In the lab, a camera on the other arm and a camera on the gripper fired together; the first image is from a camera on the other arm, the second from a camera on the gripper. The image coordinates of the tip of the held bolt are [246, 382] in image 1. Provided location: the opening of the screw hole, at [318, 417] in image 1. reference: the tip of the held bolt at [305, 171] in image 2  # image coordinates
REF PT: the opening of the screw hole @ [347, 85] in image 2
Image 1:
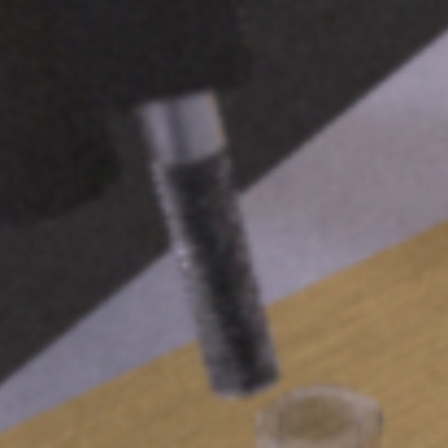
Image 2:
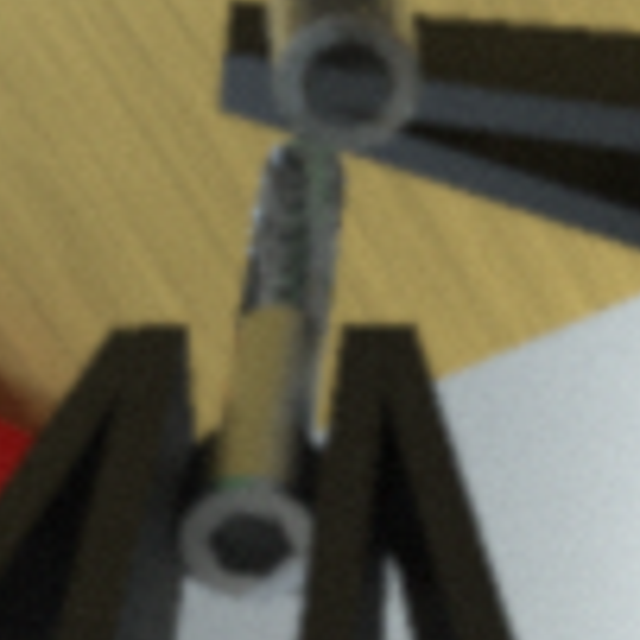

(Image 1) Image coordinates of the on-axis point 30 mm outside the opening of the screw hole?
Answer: [280, 8]
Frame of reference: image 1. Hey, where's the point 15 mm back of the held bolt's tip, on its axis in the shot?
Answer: [195, 182]
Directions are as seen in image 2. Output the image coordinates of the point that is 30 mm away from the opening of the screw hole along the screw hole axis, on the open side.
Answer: [374, 322]
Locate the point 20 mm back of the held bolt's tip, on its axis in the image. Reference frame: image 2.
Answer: [275, 372]
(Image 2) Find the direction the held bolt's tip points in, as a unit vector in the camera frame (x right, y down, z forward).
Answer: [0.01, -0.48, 0.88]
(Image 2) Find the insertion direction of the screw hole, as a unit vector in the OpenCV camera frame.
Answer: [-0.10, -0.37, 0.92]
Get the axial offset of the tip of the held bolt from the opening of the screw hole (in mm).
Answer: 1.6
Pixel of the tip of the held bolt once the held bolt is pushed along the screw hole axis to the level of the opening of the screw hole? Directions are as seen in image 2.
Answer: [304, 160]
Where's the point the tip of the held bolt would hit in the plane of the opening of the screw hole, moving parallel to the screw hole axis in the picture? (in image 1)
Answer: [248, 402]
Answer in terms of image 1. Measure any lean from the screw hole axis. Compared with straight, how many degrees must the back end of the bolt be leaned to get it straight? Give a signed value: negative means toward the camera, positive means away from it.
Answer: -7°
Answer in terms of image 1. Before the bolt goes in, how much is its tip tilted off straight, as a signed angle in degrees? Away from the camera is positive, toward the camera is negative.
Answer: -7°
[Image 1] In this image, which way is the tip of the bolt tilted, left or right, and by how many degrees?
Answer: Right, 7 degrees
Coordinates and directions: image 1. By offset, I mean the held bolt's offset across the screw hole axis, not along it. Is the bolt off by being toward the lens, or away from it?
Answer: Away from the lens, 2.7 mm.
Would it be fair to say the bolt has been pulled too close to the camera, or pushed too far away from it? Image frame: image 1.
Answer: pushed
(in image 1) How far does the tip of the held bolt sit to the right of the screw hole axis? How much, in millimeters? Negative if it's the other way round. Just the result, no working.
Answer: -4.5
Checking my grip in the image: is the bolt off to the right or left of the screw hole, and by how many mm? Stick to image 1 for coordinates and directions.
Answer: Left, 4.5 mm
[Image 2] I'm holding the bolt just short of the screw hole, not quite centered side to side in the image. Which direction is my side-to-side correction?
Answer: Rightward.
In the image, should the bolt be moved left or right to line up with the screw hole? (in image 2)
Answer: Right
